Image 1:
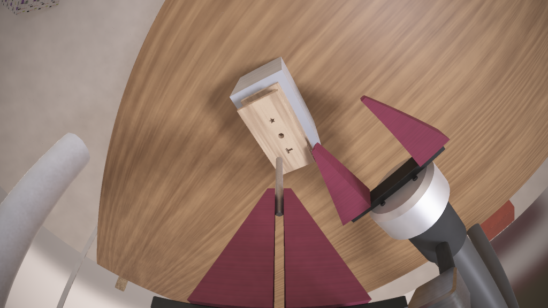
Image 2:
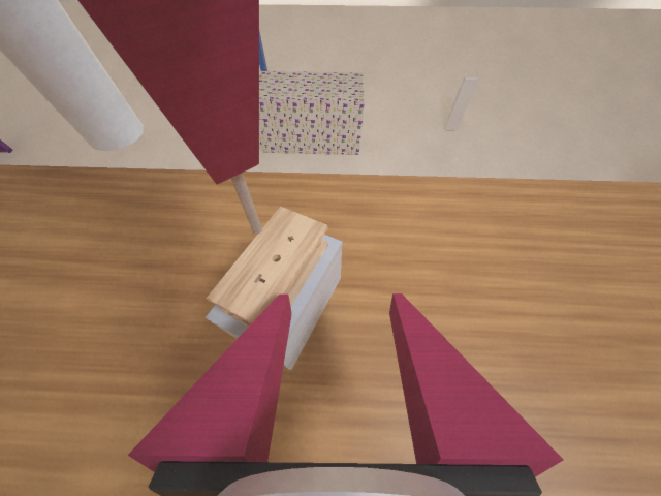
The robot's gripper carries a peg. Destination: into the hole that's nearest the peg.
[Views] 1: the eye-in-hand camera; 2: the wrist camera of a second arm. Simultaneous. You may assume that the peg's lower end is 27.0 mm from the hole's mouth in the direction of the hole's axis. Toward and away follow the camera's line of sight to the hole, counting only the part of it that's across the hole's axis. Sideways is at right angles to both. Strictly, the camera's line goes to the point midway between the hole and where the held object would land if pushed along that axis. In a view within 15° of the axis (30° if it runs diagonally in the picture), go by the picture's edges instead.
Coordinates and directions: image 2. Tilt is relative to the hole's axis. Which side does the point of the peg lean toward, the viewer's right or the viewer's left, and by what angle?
The viewer's left, 2°
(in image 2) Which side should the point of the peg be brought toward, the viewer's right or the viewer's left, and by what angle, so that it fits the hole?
The viewer's right, 2°
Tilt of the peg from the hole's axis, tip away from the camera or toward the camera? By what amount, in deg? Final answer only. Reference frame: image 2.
0°
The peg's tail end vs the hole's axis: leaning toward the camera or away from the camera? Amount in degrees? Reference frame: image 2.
0°
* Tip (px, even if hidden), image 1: (279, 158)
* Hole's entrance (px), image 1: (281, 135)
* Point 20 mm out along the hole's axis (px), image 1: (281, 149)
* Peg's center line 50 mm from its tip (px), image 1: (279, 211)
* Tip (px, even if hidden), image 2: (257, 231)
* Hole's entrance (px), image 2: (276, 258)
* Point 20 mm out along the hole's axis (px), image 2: (268, 238)
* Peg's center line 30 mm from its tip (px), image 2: (239, 183)
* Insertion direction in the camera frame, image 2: [0.00, 0.52, 0.86]
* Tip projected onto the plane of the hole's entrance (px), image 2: (270, 259)
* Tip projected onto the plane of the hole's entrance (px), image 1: (279, 139)
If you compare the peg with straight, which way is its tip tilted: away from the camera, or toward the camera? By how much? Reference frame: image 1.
Away from the camera, 2 degrees
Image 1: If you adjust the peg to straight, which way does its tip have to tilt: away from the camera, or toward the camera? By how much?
Toward the camera, 2 degrees
